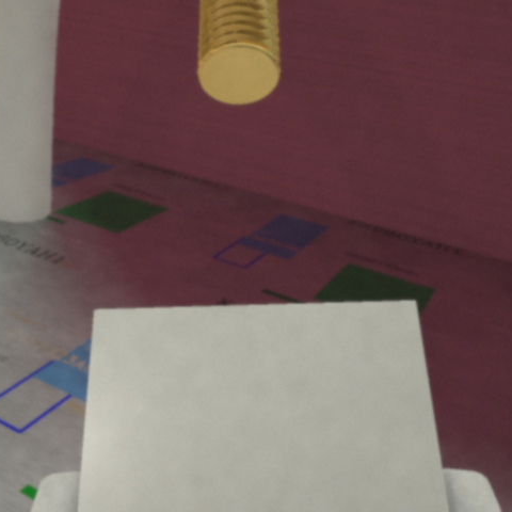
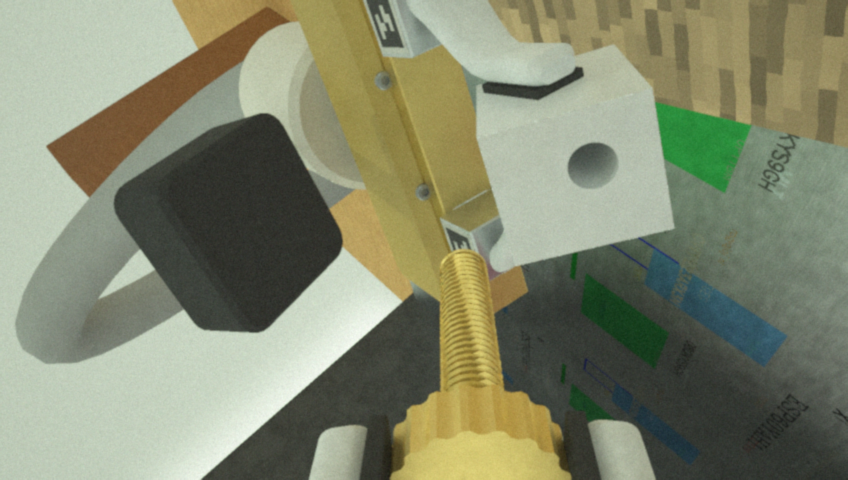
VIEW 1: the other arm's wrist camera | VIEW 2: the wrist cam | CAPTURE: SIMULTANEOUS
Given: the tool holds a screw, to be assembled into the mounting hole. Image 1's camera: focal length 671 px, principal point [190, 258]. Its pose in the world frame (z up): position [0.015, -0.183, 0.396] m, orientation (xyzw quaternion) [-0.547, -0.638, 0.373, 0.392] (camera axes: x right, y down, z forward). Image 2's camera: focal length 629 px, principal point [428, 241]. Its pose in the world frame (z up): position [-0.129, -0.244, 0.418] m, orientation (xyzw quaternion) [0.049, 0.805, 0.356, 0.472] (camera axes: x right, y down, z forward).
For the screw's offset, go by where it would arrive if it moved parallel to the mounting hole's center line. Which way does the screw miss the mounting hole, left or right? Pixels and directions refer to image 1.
right
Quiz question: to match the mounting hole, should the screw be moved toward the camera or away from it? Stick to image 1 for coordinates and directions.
Away from it
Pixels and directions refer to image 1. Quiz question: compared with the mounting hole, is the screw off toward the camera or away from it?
Toward it
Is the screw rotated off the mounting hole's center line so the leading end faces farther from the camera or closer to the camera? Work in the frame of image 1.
Closer
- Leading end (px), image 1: [239, 77]
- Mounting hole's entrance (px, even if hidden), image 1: [228, 371]
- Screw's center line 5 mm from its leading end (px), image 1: [238, 40]
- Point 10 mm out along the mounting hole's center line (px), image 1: [227, 292]
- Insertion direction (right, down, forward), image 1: [-0.01, 0.89, -0.46]
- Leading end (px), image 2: [463, 268]
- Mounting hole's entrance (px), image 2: [592, 166]
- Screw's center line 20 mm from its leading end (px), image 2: [468, 344]
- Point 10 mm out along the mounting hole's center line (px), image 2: [602, 188]
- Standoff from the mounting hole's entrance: 2.09 cm
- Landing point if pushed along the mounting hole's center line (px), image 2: [465, 211]
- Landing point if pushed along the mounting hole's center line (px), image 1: [245, 274]
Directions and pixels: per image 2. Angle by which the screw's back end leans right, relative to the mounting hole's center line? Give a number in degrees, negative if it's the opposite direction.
3
